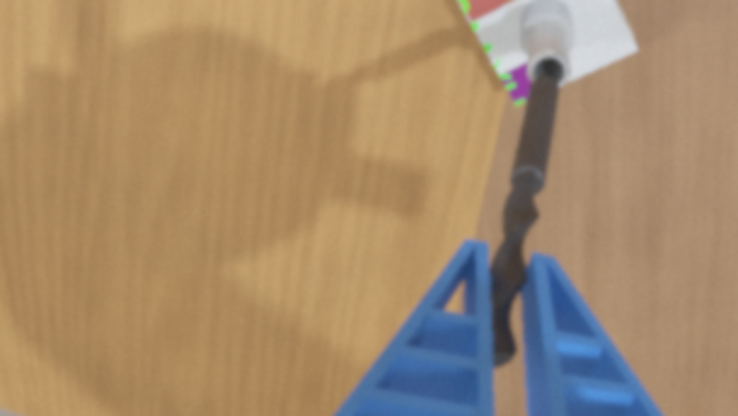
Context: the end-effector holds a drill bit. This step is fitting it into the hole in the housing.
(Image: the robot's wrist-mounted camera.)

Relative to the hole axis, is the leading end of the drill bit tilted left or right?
right

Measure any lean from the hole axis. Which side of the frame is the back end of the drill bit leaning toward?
Left

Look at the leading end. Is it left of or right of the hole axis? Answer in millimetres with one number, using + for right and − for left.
-1.2

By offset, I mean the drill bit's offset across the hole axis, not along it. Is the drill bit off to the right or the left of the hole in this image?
The left

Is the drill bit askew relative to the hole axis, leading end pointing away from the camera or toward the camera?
toward

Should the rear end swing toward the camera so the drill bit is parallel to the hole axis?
yes

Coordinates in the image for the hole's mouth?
(549, 72)

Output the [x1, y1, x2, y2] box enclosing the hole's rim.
[533, 57, 565, 86]

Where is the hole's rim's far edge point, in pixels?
(550, 86)

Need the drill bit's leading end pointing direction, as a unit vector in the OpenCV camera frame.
[0.19, -0.41, 0.89]

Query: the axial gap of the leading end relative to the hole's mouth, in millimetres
10.8

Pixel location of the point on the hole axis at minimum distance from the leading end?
(550, 91)

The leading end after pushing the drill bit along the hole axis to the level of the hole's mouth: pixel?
(544, 69)
